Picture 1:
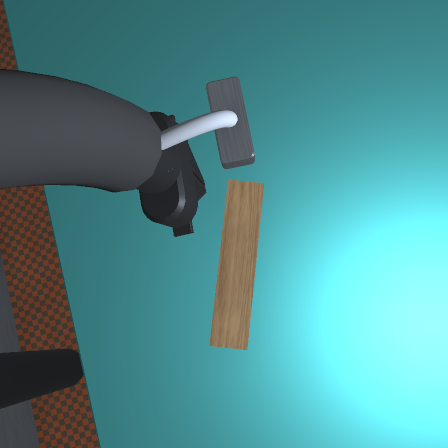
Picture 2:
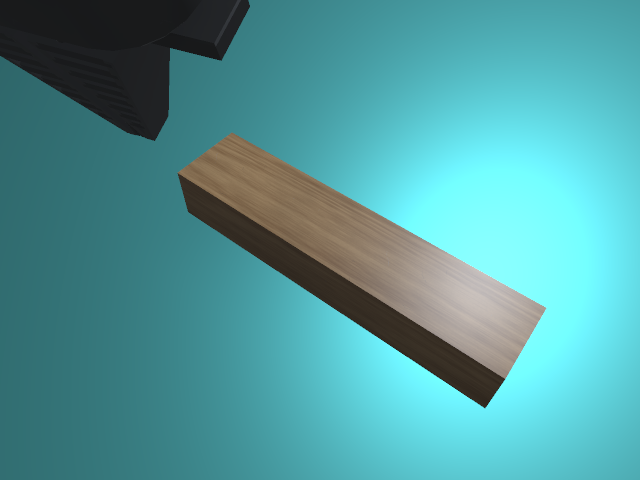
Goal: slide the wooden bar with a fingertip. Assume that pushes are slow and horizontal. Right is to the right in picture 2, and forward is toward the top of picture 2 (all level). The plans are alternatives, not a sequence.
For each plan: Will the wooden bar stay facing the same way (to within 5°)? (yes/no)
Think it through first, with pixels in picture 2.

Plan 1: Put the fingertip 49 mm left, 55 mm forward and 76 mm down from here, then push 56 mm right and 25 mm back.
Center of mass: (342, 253)
Path: (112, 166) to (206, 199)
The line of the push goes through the center of mass.
That leaves almost no lever to turn it.
Answer: yes

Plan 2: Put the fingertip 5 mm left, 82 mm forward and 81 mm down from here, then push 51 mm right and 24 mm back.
Center of mass: (342, 253)
Path: (198, 143) to (280, 171)
Looking along the push, its line passes 39 mm left of the center of mass.
Pushing on the left turns it clockwise.
Answer: no

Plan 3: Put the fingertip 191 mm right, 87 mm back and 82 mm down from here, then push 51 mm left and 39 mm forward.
Center of mass: (342, 253)
Path: (611, 418) to (472, 334)
The line of the push goes through the center of mass.
That leaves almost no lever to turn it.
Answer: yes

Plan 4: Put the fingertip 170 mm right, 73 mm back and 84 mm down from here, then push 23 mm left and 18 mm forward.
Center of mass: (342, 253)
Path: (550, 388) to (489, 351)
Looking along the push, its line passes 2 mm left of the center of mass.
That leaves almost no lever to turn it.
Answer: yes
